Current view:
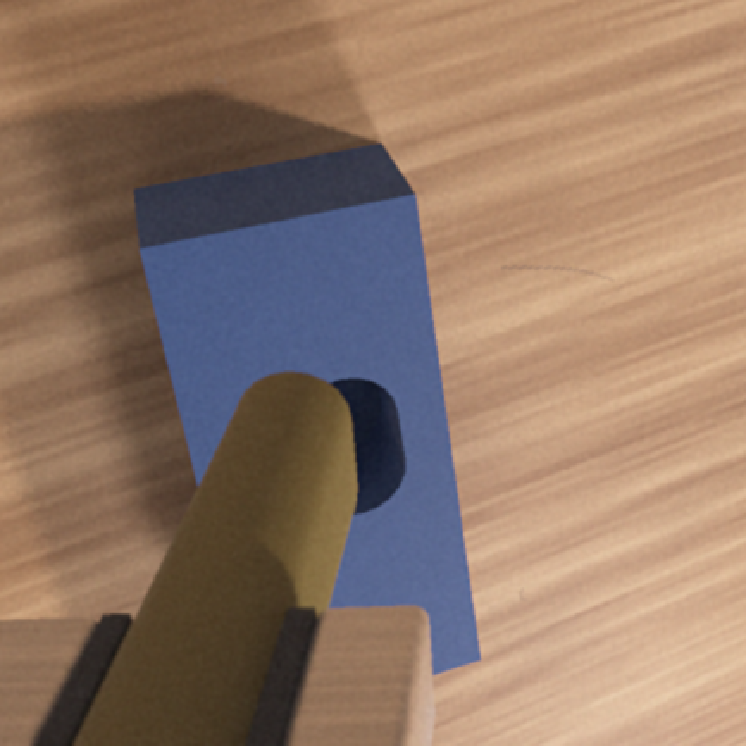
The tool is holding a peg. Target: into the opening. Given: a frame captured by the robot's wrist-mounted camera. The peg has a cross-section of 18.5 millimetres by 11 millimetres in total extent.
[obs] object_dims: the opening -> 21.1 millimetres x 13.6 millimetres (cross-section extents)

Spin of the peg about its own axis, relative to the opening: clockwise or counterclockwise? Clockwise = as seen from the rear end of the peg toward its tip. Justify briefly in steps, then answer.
Across its tip, its midline runs from (240, 457) to (354, 454)
Matched to the opening, that would run from (240, 461) to (354, 450)
So it's rolled about 4° clockwise
Answer: Clockwise
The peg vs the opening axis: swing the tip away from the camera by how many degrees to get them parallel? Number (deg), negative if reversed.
-5
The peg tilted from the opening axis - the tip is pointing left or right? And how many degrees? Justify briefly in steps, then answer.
Tip at (297, 456)
30 mm back along its center line: (220, 667)
If it were straight, that would be at (354, 659)
The difference has a component of 130.4 px left
At about 14.07 px/mm, that's 130.4 / 14.07 = 9.3 mm
Its rear end leans asin(9.3 / 30) = 18° that way, so its tip points right
Answer: 18° right
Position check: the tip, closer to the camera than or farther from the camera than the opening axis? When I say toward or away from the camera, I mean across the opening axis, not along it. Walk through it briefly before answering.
Tip at (297, 456), opening at (351, 448)
Gap along the axis ≈ 35.5 mm
Pushed straight in, it lands at (254, 303)
Its miss has a component of 167.3 px closer to the camera
Scale that way ≈ 6.87 px/mm
Offset = 167.3 / 6.87 = 24.4 mm
Answer: Closer
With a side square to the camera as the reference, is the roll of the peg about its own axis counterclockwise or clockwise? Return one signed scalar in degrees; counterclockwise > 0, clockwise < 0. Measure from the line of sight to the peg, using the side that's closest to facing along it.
22
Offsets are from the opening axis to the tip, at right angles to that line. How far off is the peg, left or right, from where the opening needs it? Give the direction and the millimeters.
5.7 mm left
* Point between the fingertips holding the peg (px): (219, 668)
